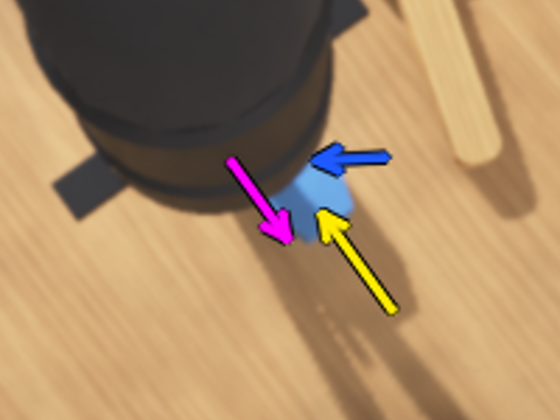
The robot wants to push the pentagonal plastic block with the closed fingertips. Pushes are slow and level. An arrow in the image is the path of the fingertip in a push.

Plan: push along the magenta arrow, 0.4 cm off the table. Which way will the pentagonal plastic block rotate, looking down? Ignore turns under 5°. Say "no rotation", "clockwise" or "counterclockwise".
counterclockwise

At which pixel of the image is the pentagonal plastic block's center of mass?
(308, 197)

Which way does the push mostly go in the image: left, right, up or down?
down
